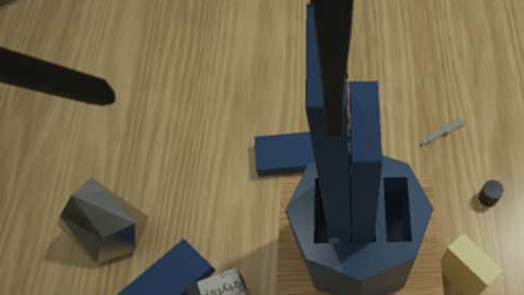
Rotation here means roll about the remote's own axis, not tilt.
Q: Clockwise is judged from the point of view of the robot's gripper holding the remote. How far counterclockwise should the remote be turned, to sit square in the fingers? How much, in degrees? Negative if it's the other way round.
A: 6.0

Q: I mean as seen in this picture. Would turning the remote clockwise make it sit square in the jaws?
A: no

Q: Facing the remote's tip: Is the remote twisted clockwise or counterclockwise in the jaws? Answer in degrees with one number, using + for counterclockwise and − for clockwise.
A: 6.0
